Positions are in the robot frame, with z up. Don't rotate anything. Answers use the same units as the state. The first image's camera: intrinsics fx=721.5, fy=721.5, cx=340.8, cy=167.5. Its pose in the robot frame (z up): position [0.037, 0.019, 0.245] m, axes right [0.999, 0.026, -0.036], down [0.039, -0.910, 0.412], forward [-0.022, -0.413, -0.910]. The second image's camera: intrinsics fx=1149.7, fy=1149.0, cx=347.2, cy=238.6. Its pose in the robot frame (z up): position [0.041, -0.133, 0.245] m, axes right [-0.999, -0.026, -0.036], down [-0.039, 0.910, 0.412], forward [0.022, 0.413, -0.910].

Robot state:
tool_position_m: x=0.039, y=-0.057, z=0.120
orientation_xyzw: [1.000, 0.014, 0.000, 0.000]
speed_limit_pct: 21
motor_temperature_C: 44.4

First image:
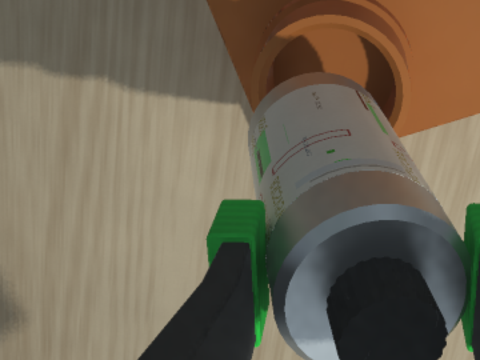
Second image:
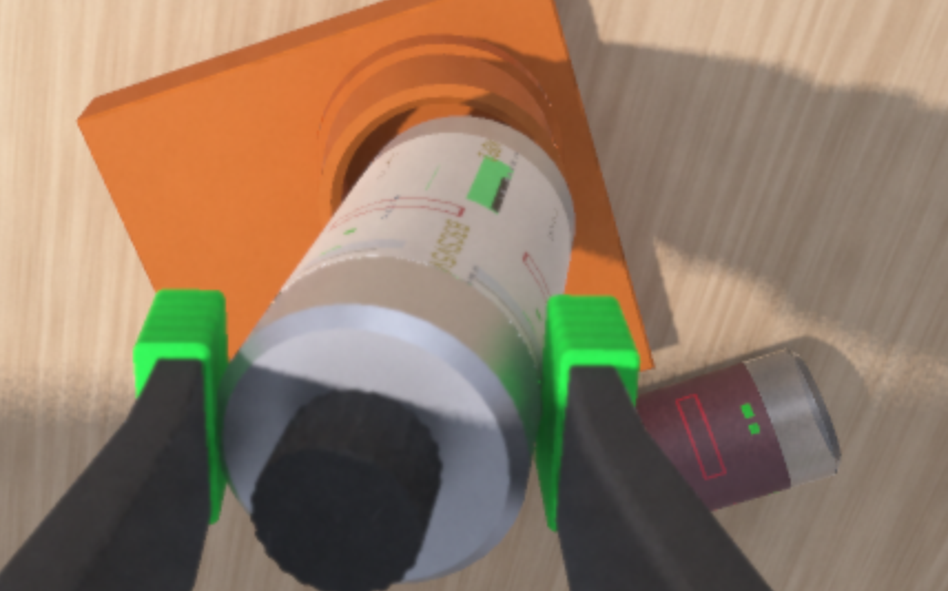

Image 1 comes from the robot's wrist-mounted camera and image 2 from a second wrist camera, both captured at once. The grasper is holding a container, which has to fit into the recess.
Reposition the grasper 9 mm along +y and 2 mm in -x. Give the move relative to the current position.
x=-0.002, y=0.009, z=0.000

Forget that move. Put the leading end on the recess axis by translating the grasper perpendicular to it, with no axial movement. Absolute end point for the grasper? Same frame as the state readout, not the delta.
x=0.042, y=-0.052, z=0.120
